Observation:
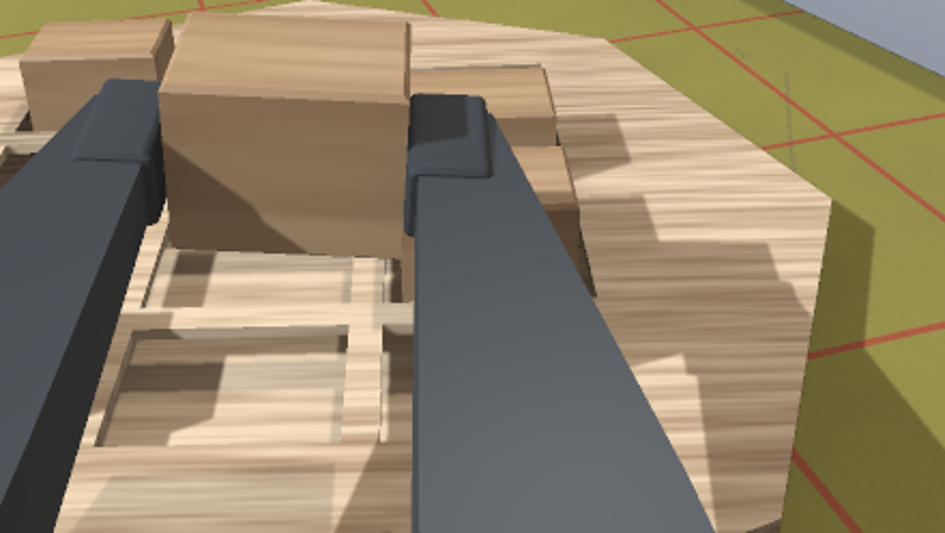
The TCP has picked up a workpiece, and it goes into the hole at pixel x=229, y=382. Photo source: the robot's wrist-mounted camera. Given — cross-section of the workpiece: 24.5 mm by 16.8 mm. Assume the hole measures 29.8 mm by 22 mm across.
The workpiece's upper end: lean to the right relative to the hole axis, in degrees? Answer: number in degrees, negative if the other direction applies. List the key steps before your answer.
Leading end at [293, 210]
20 mm back along its center line: [292, 56]
If it were straight, that would be at [277, 50]
The difference has a component of 12.8 px to the right
At about 9.63 px/mm, that's 12.8 / 9.63 = 1.3 mm
Its upper end leans asin(1.3 / 20) = 4° that way, so its leading end points to the left
So: 4

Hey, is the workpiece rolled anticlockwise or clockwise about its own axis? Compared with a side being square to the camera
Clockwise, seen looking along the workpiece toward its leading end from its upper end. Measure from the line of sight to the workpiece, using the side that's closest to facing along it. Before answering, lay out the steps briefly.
Across its leading end, its midline runs from [191, 205] to [396, 215]
Square to the camera, that would run from [189, 212] to [395, 209]
So it's rolled about 6° clockwise
So: clockwise

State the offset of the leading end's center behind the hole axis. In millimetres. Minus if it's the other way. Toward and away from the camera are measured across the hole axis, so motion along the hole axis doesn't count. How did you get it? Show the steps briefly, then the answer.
Leading end at [293, 210], hole at [229, 382]
Gap along the axis ≈ 27.8 mm
Pushed straight in, it lands at [311, 396]
Its miss has a component of 27.0 px toward the viewer
Scale that way ≈ 5.33 px/mm
Offset = 27.0 / 5.33 = 5.1 mm
So: -5.1

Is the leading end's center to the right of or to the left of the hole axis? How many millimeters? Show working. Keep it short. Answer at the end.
Leading end at [293, 210], hole at [229, 382]
Gap along the axis ≈ 27.8 mm
Pushed straight in, it lands at [311, 396]
Its miss has a component of 80.2 px to the right
Scale that way ≈ 7.96 px/mm
Offset = 80.2 / 7.96 = 10.1 mm
So: right, 10.1 mm

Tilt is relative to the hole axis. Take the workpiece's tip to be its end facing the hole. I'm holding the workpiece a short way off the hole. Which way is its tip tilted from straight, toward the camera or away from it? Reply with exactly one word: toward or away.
away

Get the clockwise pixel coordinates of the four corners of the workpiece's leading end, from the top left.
[202, 166], [397, 176], [394, 259], [178, 249]

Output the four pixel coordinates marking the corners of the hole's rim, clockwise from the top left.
[132, 329], [349, 324], [340, 442], [93, 446]

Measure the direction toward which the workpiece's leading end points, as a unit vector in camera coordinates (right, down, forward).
[-0.04, 0.84, 0.55]

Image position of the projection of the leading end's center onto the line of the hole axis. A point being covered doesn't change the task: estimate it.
[202, 198]

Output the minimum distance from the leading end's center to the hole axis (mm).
11.3 mm
